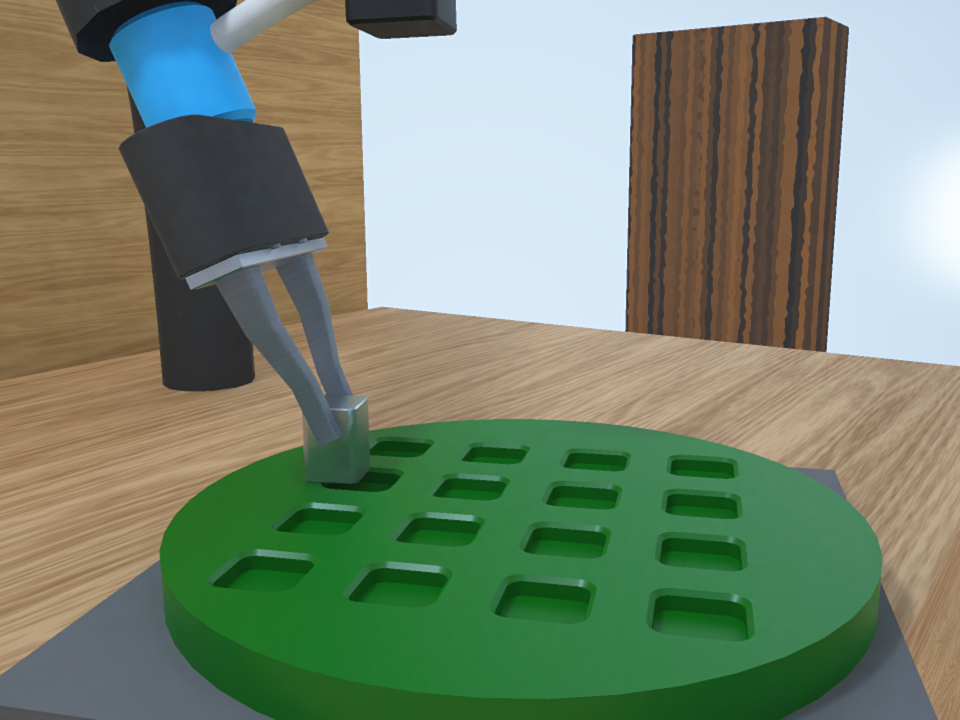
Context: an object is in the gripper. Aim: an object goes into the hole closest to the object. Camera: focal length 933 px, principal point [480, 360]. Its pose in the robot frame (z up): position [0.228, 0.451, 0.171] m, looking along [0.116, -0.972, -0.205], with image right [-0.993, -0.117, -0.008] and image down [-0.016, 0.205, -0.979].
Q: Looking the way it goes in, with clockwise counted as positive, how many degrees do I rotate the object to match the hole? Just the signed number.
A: +5

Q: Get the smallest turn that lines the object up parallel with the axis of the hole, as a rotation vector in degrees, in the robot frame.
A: [0, 0, 0]

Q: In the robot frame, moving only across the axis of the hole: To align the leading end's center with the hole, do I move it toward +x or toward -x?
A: -x

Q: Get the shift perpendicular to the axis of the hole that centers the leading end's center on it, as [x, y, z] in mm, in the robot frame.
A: [-12.7, 3.7, 0.0]

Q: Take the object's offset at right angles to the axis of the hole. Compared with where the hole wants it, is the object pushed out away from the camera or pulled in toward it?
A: Pushed out

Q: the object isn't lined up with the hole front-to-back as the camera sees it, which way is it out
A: back, away from the camera

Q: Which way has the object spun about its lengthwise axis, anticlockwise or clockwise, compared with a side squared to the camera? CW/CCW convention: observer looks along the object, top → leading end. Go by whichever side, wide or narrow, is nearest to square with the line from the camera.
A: Clockwise

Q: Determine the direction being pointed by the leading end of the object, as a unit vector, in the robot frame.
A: [0.00, 0.00, -1.00]
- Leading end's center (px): [338, 474]
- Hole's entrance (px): [363, 478]
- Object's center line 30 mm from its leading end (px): [335, 411]
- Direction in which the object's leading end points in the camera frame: [0.01, 0.98, 0.21]

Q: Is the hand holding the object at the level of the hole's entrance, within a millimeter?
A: Yes
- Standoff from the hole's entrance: 0 mm
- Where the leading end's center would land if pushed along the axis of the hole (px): [338, 475]
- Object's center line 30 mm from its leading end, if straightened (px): [335, 411]
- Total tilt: 0°
